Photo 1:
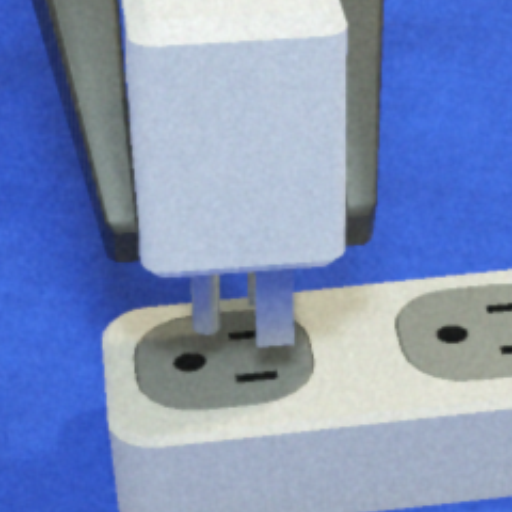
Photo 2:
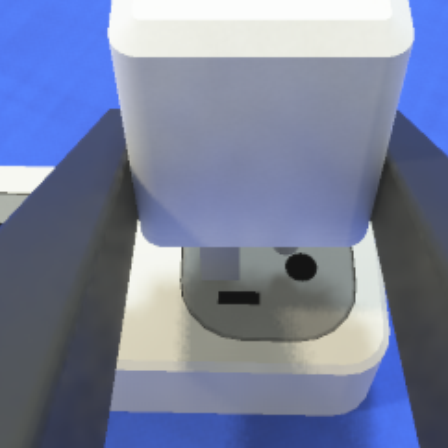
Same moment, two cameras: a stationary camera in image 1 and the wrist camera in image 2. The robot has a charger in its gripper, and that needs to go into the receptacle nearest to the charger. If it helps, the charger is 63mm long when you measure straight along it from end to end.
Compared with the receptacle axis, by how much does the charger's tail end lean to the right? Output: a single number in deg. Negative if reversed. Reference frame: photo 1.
2.2

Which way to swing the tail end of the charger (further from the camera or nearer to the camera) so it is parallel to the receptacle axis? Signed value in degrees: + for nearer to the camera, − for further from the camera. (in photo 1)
0.7

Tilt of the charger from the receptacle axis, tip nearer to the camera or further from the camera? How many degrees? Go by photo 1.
nearer, 0.7°

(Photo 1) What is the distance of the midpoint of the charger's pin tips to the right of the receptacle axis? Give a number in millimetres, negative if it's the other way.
3.4

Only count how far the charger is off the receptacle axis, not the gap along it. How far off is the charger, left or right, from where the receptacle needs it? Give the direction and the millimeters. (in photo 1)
3.4 mm right

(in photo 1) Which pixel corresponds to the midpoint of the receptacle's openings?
(223, 358)

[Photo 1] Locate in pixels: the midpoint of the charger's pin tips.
(241, 326)

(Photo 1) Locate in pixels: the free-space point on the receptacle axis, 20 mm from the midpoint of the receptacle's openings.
(216, 262)

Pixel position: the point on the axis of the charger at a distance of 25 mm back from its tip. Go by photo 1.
(237, 201)

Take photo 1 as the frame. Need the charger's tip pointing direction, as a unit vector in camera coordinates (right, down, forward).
[0.00, 0.84, 0.55]

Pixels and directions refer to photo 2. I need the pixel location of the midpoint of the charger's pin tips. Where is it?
(251, 244)

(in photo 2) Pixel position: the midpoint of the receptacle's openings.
(268, 266)

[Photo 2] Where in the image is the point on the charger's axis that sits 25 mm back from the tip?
(253, 159)

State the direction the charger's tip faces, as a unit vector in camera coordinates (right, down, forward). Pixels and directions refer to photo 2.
[0.00, 0.61, 0.79]

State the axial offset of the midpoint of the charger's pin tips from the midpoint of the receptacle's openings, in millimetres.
6.7 mm

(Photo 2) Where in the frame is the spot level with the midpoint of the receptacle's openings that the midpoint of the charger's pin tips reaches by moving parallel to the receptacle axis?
(248, 263)

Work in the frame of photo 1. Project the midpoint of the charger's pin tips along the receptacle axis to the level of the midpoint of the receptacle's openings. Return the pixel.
(243, 357)

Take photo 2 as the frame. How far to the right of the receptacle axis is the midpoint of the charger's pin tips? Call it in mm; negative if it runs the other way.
-3.4

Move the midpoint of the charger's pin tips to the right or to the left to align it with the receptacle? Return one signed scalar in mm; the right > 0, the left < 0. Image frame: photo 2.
3.4

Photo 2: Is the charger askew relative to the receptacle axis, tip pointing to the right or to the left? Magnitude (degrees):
right, 2.1°
